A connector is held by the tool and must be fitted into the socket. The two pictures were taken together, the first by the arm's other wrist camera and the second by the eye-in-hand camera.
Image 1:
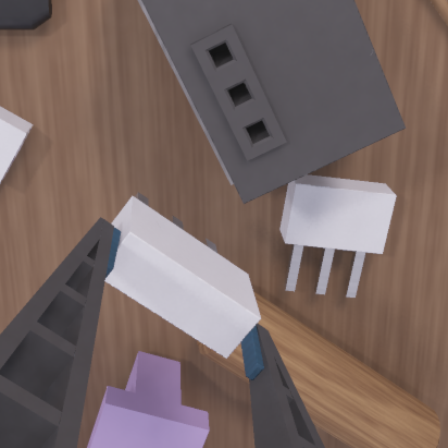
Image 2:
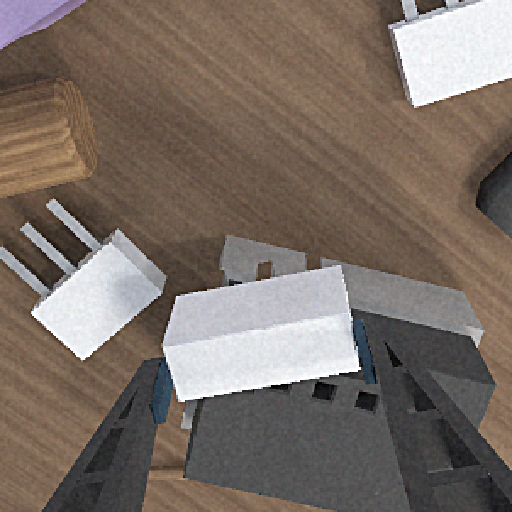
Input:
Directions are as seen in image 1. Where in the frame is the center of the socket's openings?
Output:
(239, 94)
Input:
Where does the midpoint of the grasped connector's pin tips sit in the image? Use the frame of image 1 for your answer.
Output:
(173, 223)
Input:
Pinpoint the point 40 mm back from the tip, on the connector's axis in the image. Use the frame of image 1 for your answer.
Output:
(179, 287)
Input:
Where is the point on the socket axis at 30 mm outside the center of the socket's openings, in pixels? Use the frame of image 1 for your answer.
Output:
(251, 121)
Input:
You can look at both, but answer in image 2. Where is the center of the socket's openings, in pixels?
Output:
(323, 392)
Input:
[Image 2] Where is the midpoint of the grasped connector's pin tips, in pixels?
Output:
(266, 268)
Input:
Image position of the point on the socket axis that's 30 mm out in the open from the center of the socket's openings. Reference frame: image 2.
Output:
(331, 458)
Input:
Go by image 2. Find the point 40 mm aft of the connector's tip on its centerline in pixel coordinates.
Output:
(262, 346)
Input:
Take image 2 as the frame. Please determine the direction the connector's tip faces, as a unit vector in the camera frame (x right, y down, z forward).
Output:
[0.03, -0.36, 0.93]
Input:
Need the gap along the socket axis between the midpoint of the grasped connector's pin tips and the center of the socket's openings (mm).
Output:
4.2 mm
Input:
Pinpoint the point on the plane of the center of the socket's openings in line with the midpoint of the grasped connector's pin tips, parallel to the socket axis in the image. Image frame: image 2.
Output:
(266, 262)
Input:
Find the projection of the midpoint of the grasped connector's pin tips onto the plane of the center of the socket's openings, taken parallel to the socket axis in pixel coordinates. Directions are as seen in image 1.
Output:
(173, 217)
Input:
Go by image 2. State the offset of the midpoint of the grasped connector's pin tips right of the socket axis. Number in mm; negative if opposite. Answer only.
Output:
-12.5
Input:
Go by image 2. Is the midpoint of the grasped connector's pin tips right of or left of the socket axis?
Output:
Left
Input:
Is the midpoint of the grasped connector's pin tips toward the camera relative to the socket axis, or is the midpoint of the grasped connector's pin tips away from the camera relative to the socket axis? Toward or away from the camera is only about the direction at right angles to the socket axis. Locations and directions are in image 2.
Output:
Toward
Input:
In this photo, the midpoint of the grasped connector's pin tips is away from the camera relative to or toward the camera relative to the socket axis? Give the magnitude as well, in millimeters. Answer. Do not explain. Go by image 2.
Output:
Toward, 38.6 mm
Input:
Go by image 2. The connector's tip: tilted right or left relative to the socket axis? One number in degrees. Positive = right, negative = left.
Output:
+1
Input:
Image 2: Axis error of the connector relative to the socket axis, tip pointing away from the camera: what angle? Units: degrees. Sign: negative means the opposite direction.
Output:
-1
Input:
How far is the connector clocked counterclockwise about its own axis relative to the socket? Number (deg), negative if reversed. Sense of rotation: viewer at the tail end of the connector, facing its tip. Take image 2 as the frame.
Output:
+27
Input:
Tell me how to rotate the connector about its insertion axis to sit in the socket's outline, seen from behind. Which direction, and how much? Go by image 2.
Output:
Clockwise, 27 degrees
